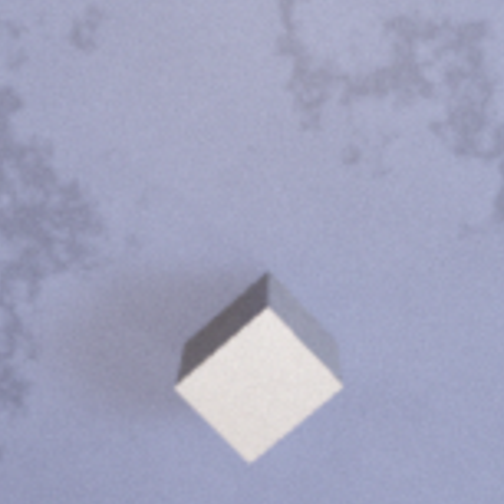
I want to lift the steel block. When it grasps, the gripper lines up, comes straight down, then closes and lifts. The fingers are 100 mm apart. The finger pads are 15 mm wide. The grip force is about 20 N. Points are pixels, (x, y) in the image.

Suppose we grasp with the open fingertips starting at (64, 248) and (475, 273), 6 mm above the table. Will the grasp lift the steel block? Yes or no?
No
